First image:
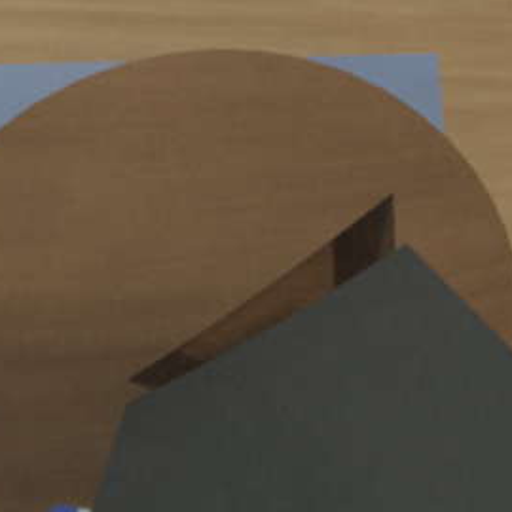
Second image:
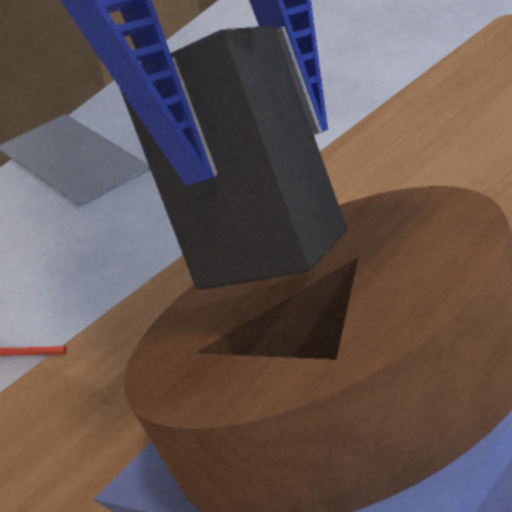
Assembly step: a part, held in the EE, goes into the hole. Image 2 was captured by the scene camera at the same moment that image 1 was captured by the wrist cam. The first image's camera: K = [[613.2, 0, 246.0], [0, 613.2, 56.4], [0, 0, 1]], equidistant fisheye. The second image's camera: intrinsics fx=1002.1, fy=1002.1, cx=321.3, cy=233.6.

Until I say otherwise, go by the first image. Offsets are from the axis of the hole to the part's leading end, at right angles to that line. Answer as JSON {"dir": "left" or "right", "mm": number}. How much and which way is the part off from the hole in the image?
{"dir": "left", "mm": 5.1}
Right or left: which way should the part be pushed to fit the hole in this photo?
It should be pushed to the right.
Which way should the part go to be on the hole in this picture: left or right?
right
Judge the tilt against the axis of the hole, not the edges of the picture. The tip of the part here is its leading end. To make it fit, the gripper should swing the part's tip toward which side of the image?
Left
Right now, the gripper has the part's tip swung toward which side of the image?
Right
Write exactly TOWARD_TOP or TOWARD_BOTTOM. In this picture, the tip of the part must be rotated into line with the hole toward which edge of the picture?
TOWARD_BOTTOM
